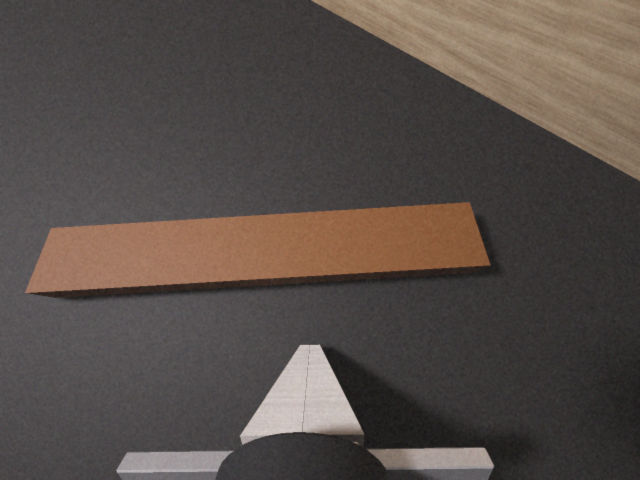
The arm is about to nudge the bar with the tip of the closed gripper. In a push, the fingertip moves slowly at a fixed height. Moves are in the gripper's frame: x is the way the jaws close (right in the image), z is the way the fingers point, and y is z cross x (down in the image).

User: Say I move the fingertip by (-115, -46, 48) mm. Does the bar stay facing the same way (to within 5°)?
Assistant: No

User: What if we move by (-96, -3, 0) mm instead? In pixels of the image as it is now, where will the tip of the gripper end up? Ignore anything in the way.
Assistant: (138, 349)

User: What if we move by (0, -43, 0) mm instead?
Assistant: (305, 283)
